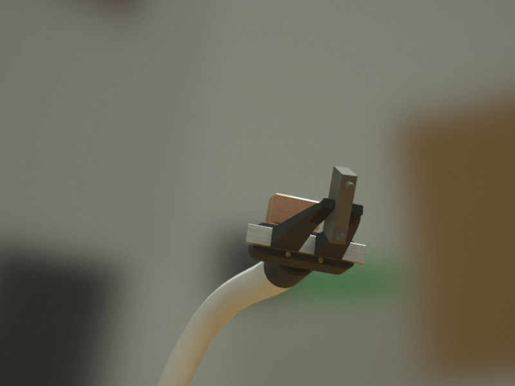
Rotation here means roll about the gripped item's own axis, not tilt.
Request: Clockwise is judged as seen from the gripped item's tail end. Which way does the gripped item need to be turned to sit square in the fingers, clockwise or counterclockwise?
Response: counterclockwise
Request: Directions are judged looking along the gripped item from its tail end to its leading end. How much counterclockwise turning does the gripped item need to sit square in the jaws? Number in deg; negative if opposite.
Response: 5
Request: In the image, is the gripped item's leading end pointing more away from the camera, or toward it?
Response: toward
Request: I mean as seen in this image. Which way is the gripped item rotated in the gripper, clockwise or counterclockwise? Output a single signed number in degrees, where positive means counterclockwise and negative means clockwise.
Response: 5
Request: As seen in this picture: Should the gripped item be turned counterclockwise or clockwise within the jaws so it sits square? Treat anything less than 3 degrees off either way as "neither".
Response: clockwise
